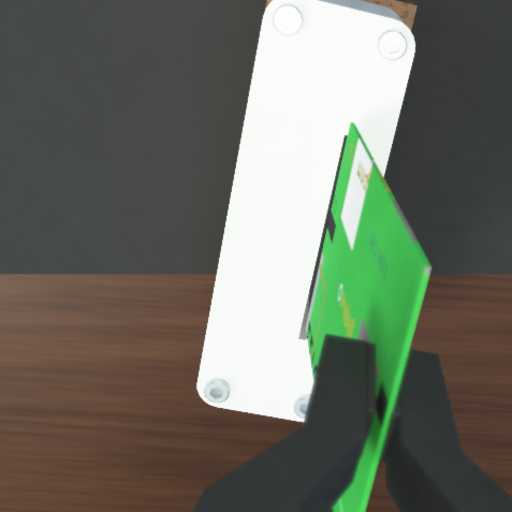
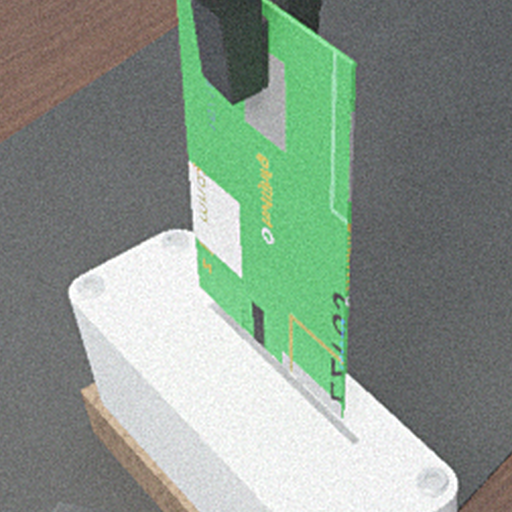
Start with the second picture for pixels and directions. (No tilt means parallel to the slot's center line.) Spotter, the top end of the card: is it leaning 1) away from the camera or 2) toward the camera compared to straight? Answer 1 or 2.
1
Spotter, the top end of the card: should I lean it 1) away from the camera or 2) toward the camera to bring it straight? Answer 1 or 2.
2
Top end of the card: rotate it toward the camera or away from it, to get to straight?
Toward
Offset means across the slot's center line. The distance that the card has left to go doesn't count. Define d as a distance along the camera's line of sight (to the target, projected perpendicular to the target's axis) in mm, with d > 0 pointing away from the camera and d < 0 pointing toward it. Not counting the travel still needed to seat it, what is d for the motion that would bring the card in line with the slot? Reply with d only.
-4.0
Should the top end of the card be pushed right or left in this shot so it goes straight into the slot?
Left.
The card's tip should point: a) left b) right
b
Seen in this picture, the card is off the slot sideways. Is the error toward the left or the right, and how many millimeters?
Toward the left, 2.1 mm
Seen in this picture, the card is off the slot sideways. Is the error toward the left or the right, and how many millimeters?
Toward the left, 2.1 mm
